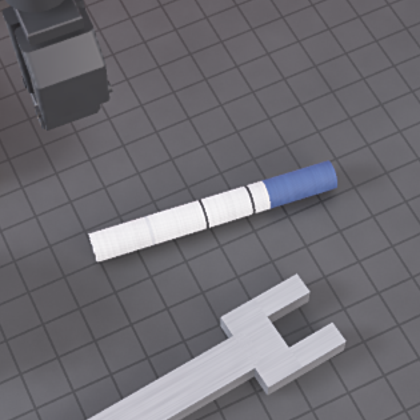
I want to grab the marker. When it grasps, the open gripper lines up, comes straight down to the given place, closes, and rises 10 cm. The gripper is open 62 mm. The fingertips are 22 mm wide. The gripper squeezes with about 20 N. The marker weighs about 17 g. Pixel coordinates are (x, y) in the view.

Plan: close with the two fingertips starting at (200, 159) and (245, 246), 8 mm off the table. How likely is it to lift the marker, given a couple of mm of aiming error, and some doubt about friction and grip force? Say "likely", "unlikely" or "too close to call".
too close to call
